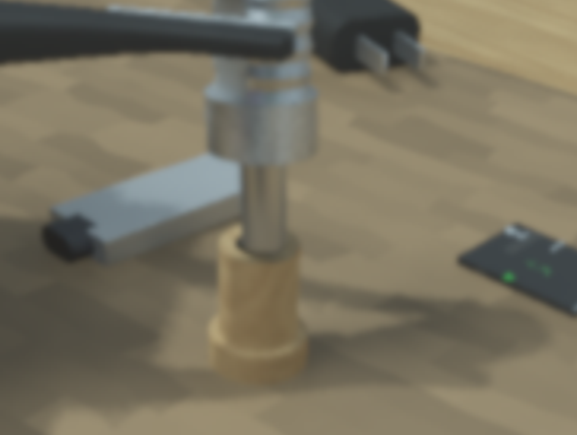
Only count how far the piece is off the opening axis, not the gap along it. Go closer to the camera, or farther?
Farther.
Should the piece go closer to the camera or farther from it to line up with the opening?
Farther
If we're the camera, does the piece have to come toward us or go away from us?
away from us
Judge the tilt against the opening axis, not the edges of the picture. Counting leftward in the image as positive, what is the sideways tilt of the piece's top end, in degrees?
2°
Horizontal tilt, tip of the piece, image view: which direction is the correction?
Left
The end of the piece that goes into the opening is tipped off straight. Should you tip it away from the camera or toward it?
away
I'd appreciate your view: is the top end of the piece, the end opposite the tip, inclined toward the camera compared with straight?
No
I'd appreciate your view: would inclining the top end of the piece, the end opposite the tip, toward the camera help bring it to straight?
Yes
